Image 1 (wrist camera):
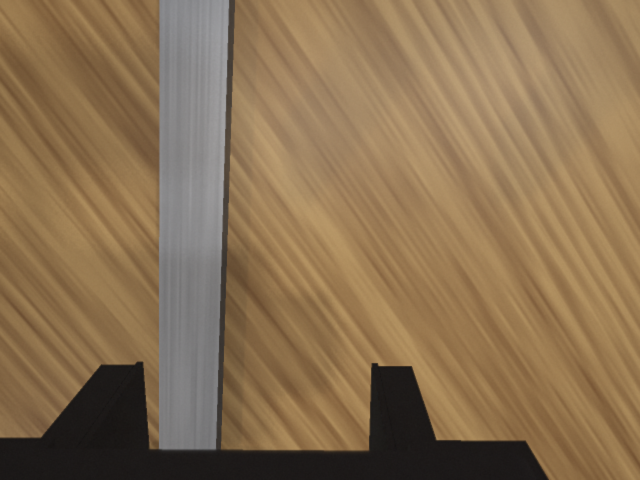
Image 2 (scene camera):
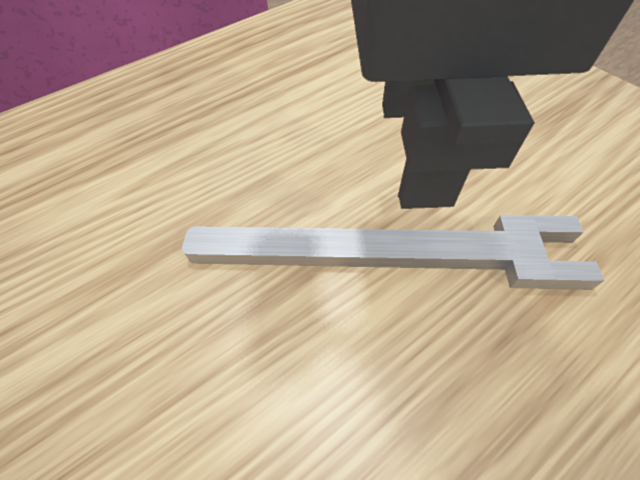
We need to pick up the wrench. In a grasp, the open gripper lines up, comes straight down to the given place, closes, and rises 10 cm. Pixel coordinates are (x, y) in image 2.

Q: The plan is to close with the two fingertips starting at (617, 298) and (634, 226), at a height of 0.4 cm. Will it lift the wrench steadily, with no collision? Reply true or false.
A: false
